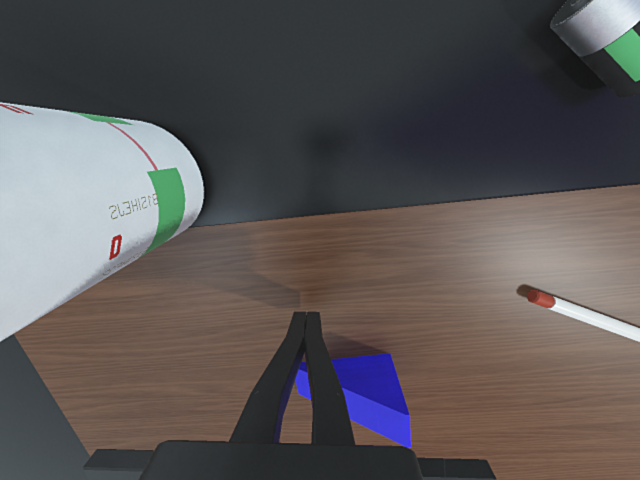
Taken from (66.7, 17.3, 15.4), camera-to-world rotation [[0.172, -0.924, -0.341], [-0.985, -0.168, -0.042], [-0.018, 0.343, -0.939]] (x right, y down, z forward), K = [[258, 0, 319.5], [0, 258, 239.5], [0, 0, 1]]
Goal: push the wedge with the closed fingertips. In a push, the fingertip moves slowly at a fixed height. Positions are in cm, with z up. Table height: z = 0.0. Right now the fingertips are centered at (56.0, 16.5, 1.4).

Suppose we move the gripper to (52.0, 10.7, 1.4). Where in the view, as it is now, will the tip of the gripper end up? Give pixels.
(379, 377)

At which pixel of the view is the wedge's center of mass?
(359, 389)

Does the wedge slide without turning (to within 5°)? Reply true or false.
false

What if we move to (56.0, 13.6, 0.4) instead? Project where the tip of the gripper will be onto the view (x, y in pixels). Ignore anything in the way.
(349, 317)

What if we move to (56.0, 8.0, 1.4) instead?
(432, 339)

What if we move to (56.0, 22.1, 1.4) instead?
(221, 306)

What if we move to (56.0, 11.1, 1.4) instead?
(387, 333)

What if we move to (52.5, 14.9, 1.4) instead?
(322, 363)
